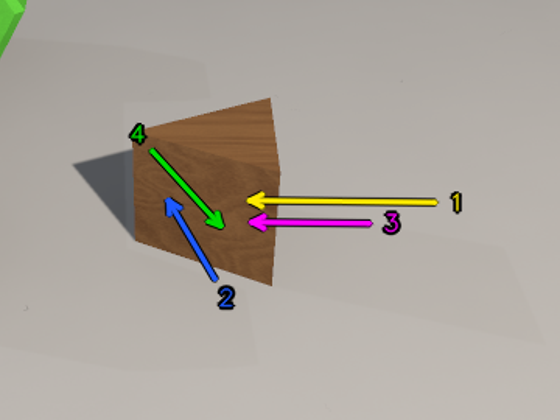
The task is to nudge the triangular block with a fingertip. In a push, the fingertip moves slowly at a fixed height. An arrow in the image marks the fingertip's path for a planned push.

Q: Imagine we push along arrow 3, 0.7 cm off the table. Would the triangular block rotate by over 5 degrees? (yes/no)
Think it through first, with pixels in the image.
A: The push goes from (369, 223) to (251, 222).
In the image, it goes mostly left.
The center of mass is at (225, 189). Projected to the push's height, it's at (223, 222).
The push's line passes through the center of mass.
Pushing left, through the center of mass, slides it with almost no turn.
Answer: no
